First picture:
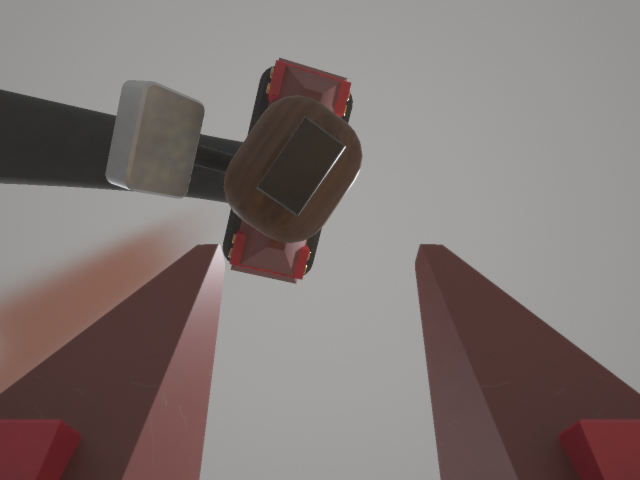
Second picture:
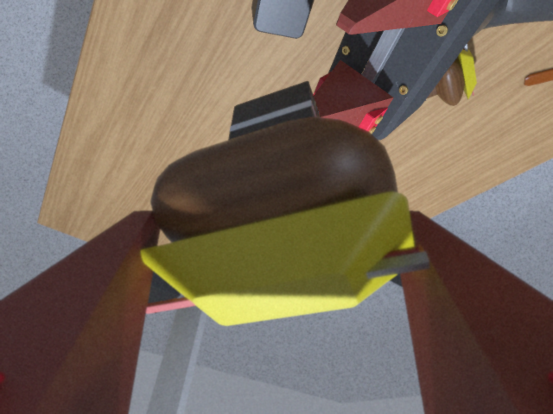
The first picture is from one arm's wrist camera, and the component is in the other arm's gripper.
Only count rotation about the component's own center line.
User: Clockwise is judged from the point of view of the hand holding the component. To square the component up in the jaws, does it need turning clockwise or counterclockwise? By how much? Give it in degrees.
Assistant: Clockwise, 21°

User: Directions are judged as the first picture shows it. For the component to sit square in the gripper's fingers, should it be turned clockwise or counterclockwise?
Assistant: Counterclockwise

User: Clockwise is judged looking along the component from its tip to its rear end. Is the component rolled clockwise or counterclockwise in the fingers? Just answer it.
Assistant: Clockwise

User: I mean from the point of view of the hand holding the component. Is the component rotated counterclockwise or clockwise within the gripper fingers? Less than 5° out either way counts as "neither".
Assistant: Counterclockwise
